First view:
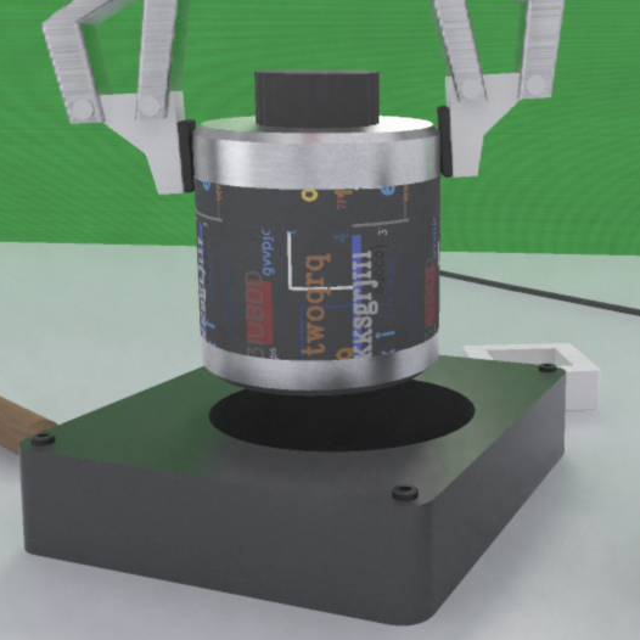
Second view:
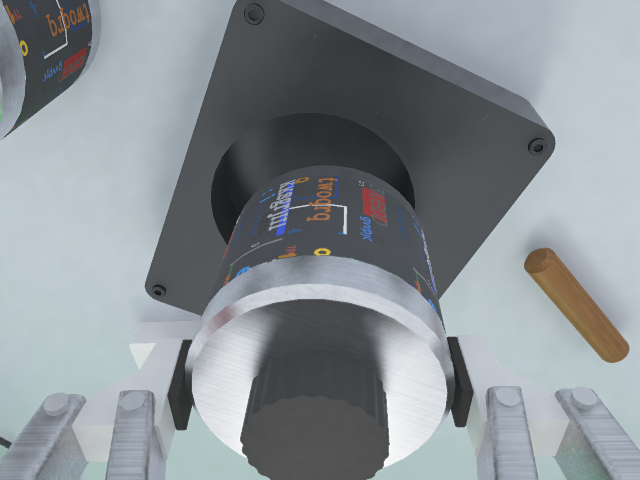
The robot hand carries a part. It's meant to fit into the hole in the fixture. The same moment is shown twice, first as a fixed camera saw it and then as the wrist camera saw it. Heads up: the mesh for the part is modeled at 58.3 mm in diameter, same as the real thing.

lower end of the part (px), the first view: [321, 359]
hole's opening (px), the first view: [343, 408]
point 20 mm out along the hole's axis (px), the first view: [342, 328]
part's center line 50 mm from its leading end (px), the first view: [318, 158]
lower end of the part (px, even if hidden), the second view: [328, 250]
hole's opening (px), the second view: [312, 210]
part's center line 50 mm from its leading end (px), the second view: [320, 369]
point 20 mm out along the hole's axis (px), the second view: [307, 247]
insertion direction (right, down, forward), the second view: [0.05, -0.58, 0.82]
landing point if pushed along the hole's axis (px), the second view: [329, 231]
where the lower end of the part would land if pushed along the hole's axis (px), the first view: [322, 399]
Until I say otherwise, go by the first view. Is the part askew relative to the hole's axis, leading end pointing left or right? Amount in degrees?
0°
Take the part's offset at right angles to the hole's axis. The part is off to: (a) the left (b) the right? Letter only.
a
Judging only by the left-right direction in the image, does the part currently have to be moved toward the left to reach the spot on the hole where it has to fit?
No
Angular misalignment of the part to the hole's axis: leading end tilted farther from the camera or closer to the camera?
farther
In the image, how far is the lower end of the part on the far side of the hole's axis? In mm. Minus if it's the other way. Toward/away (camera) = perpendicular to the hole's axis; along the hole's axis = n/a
8.2
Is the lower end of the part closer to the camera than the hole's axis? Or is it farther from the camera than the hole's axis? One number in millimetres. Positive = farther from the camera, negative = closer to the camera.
8.2
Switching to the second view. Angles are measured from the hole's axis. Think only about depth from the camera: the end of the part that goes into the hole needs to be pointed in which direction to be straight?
Toward the camera
